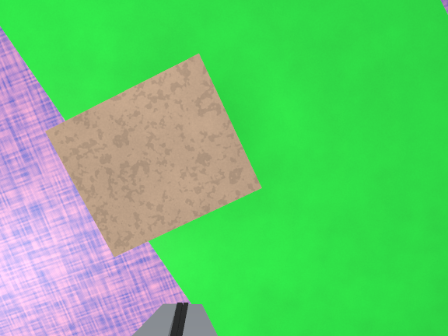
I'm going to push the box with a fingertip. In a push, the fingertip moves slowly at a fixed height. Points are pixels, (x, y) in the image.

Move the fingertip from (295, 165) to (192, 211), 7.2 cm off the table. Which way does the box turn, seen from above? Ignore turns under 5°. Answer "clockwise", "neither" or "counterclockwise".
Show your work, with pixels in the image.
In the image, it goes mostly left.
The center of mass is at (167, 152). Projected to the push's height, it's at (158, 157).
The push's line passes below the center of mass.
Pushing left, below the center of mass, turns it clockwise.
Answer: clockwise
